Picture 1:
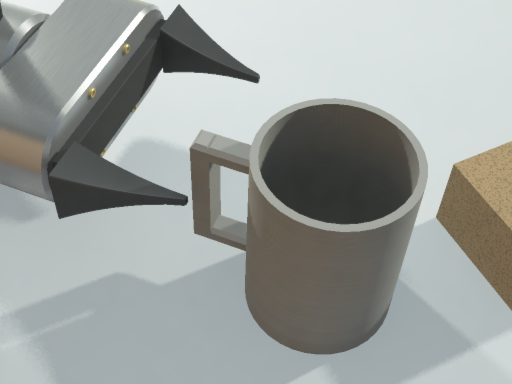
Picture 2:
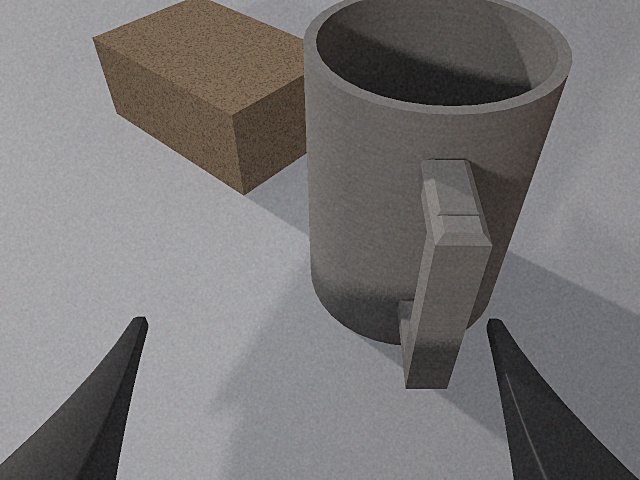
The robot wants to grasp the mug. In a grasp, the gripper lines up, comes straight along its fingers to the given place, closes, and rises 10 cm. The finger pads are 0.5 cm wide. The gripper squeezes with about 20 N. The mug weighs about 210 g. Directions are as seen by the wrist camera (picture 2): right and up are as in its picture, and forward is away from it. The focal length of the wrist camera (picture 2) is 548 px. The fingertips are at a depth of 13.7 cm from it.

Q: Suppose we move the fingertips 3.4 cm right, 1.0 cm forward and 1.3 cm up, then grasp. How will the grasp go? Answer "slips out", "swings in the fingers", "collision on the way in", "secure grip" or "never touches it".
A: secure grip

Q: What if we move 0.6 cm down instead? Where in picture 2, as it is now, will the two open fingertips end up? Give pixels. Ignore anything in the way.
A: [146, 344] and [487, 347]

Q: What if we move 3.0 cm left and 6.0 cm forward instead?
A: [117, 296] and [353, 297]

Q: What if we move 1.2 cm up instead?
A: [146, 272] and [487, 273]

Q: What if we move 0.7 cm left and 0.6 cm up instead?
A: [119, 298] and [460, 300]

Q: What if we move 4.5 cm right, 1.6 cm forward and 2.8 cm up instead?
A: [326, 210] and [632, 211]

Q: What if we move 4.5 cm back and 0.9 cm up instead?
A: [63, 303] and [569, 306]

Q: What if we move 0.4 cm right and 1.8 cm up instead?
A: [162, 249] and [503, 250]
